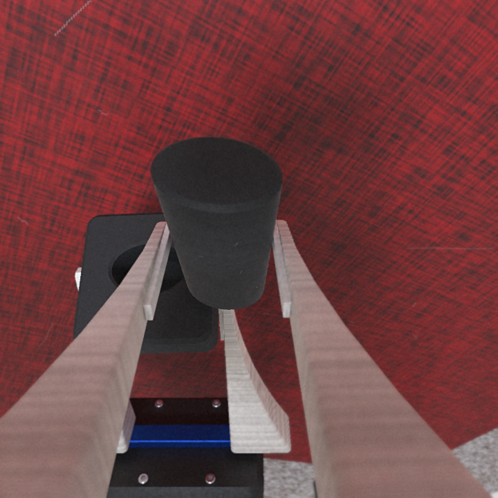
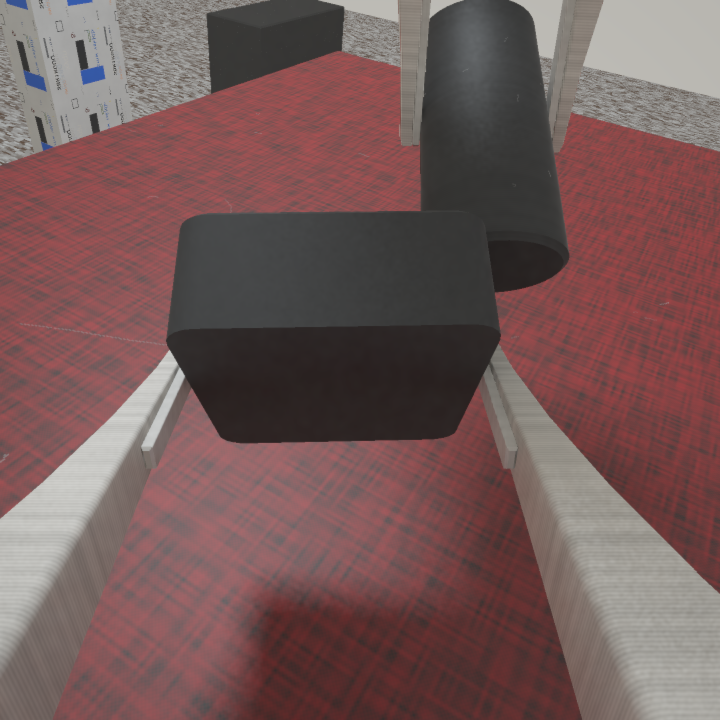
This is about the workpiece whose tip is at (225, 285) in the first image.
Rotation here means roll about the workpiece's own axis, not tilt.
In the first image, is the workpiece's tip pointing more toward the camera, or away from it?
Away
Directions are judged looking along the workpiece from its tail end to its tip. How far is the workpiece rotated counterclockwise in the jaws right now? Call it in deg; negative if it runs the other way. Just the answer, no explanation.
-9
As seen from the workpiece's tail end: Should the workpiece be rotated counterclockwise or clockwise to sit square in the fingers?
Counterclockwise
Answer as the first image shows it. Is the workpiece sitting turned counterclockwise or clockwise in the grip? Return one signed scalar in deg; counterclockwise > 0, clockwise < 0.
-9
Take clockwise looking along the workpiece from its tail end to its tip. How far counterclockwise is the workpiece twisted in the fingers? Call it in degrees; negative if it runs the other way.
-9
